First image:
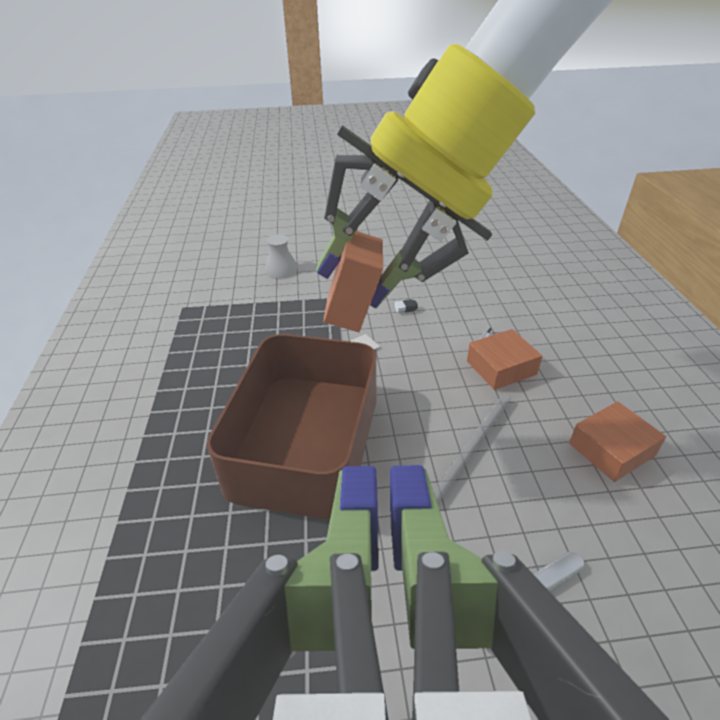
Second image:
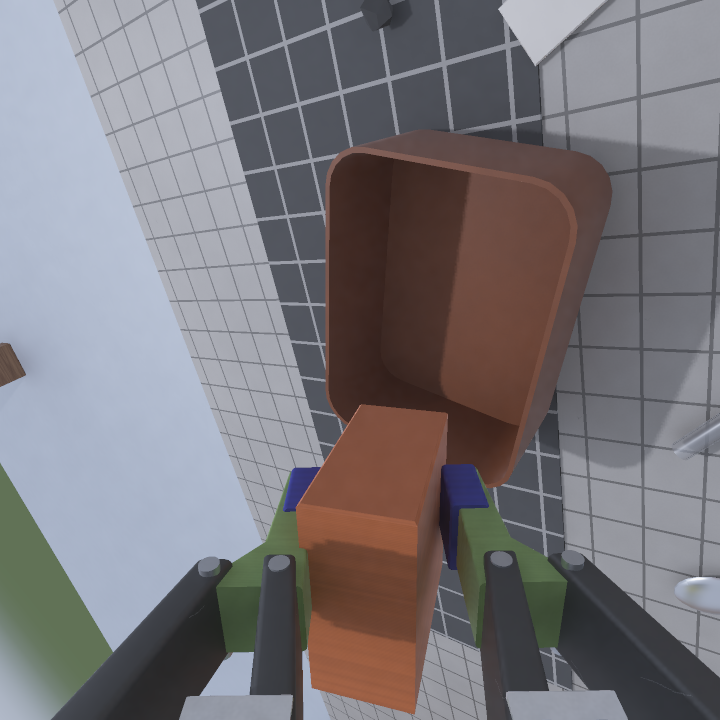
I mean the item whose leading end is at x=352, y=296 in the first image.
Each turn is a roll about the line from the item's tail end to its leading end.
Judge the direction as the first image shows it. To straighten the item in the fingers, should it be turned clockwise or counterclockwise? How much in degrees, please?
Clockwise, 16 deg
